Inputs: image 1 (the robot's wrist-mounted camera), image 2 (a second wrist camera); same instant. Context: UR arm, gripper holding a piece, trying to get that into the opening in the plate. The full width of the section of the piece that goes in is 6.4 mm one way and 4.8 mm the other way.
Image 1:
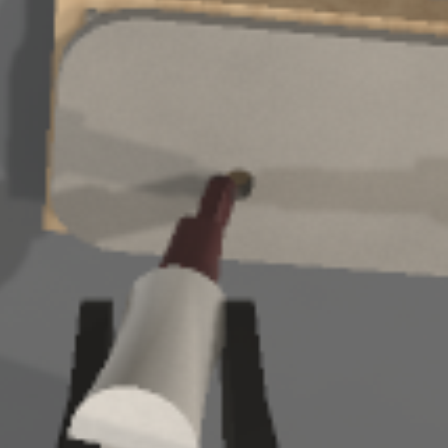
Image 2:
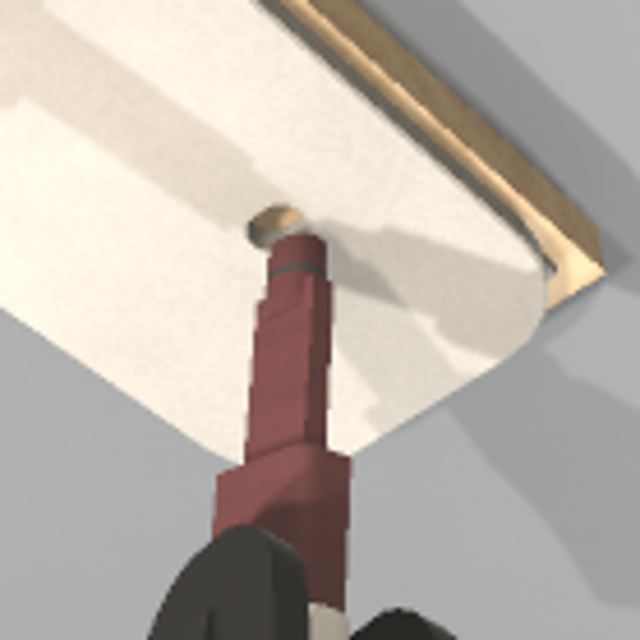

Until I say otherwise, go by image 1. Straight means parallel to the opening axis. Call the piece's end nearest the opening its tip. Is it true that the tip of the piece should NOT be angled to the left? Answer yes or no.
no

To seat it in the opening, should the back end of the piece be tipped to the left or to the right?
right

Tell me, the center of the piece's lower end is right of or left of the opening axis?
Left

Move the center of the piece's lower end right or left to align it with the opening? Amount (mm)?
Right, 2.6 mm

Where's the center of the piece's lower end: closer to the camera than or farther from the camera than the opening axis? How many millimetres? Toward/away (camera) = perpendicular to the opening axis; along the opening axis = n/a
Farther, 0.1 mm

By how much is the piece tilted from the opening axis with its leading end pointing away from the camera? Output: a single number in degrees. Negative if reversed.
+18

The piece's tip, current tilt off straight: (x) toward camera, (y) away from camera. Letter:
y
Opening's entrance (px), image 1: (237, 185)
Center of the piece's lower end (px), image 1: (221, 191)
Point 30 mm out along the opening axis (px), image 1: (251, 331)
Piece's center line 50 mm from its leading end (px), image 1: (157, 374)
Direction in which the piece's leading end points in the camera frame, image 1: [0.19, -0.31, 0.93]
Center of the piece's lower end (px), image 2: (298, 246)
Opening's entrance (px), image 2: (276, 228)
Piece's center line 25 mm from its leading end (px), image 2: (281, 485)
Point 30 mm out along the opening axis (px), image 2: (257, 455)
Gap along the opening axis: 1.1 mm
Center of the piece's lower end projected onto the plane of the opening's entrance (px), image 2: (298, 239)
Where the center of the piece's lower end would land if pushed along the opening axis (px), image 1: (220, 187)
